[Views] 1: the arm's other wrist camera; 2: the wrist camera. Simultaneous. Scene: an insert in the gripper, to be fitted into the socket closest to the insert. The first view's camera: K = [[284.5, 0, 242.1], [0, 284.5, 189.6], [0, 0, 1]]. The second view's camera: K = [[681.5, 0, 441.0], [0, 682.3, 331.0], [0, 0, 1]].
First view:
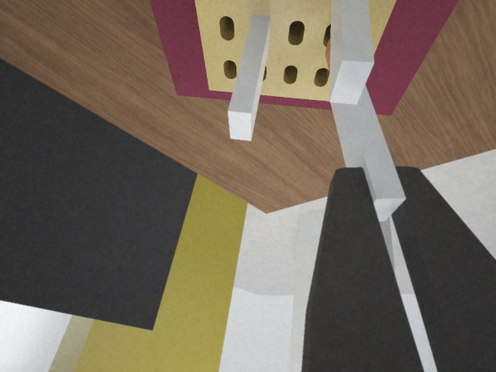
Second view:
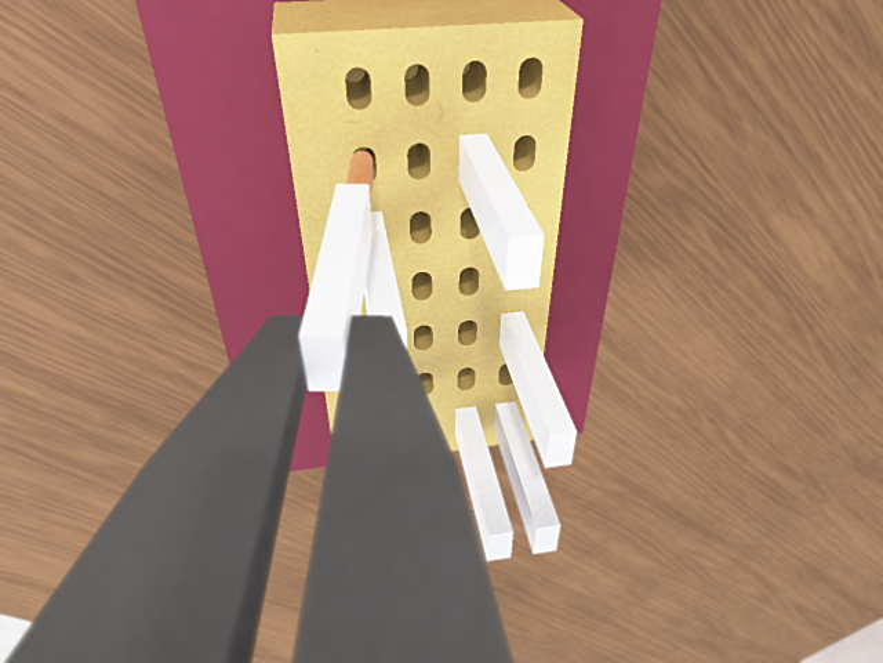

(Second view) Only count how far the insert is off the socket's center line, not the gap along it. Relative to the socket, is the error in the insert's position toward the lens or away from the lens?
Toward the lens
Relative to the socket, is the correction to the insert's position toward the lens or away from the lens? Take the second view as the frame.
Away from the lens
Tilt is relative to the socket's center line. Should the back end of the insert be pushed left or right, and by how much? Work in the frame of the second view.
Right, 10°
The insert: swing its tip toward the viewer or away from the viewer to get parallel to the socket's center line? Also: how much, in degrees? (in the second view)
Away, 1 deg
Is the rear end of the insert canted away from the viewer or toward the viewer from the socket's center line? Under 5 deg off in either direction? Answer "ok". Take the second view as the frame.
ok
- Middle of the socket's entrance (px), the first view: (332, 36)
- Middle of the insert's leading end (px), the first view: (332, 47)
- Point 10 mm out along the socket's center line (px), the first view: (331, 56)
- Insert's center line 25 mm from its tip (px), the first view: (349, 103)
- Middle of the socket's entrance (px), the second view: (364, 165)
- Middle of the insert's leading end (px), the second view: (362, 167)
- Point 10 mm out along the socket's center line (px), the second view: (368, 188)
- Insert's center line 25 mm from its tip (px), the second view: (349, 236)
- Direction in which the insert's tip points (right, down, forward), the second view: [0.00, -0.64, 0.76]
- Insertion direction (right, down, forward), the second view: [-0.17, -0.61, 0.77]
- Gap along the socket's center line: 3.7 mm
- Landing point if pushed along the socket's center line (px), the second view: (361, 159)
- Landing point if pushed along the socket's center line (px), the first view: (332, 40)
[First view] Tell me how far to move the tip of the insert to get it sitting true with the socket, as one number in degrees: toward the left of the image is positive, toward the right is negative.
-10°
